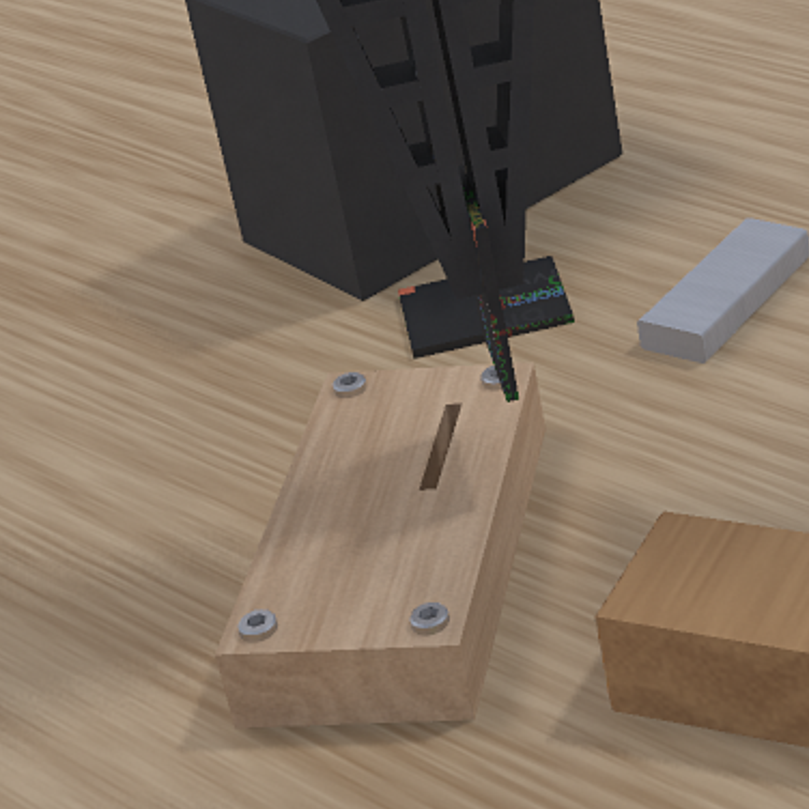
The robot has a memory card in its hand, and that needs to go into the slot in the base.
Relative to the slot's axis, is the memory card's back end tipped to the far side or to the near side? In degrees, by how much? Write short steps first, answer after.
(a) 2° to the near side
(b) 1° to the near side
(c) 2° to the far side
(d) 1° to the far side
Lower end at (500, 365)
30 mm back along its center line: (470, 206)
If it were straight, that would be at (471, 209)
The difference has a component of 3.3 px to the far side
At about 2.96 px/mm, that's 3.3 / 2.96 = 1.1 mm
Its back end leans asin(1.1 / 30) = 2° that way, so its lower end points to the near side
=> c
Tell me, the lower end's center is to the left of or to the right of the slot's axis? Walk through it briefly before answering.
Lower end at (500, 365), slot at (441, 445)
Gap along the axis ≈ 17.1 mm
Pushed straight in, it lands at (516, 450)
Its miss has a component of 73.0 px right
Scale that way ≈ 5.93 px/mm
Offset = 73.0 / 5.93 = 12.3 mm
=> right
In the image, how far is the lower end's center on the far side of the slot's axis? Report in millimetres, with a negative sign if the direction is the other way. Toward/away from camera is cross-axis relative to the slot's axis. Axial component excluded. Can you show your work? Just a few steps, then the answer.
Lower end at (500, 365), slot at (441, 445)
Gap along the axis ≈ 17.1 mm
Pushed straight in, it lands at (516, 450)
Its miss has a component of 20.2 px to the near side
Scale that way ≈ 3.32 px/mm
Offset = 20.2 / 3.32 = 6.1 mm
=> -6.1
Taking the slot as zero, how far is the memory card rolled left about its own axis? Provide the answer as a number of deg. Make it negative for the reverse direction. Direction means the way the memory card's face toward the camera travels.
-19
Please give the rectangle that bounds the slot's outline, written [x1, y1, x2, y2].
[418, 403, 462, 490]
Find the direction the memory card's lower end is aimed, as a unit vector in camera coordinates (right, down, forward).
[0.12, 0.90, 0.42]
